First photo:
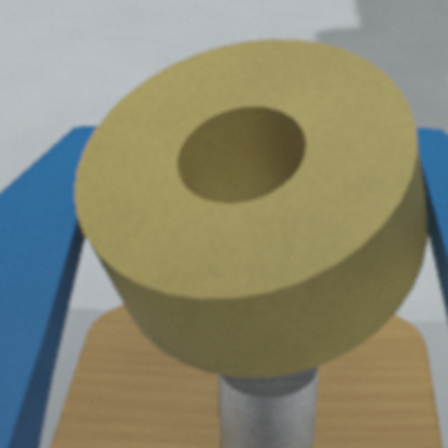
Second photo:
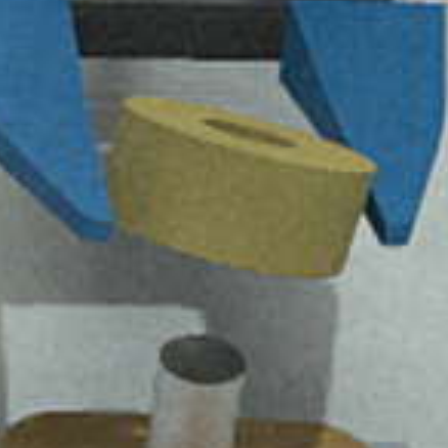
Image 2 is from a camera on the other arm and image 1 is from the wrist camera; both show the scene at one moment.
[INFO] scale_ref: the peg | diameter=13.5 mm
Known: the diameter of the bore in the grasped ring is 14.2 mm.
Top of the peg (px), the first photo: (268, 363)
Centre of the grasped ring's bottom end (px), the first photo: (269, 241)
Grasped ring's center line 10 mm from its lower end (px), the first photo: (252, 188)
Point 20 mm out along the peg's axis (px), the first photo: (269, 242)
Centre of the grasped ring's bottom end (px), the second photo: (218, 236)
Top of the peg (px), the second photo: (202, 359)
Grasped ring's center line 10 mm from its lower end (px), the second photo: (237, 172)
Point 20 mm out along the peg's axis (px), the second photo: (219, 250)
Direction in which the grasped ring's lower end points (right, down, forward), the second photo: [-0.23, 0.92, 0.32]
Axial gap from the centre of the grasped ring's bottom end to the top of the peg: 21.2 mm
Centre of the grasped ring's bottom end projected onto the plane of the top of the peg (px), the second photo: (200, 352)
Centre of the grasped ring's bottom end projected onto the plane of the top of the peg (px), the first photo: (268, 372)
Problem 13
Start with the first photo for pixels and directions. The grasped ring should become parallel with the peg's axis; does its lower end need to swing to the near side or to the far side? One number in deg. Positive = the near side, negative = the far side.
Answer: 18
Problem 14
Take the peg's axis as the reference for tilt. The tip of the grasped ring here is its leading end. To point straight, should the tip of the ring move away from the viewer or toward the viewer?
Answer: toward
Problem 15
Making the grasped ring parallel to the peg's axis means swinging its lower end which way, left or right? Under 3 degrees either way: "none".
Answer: Left
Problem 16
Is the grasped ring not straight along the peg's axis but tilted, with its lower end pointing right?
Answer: Yes
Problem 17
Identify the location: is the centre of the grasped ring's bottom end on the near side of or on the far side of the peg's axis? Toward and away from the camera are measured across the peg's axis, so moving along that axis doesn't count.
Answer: Near side
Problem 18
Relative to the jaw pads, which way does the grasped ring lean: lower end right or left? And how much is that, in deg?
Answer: 12 degrees right
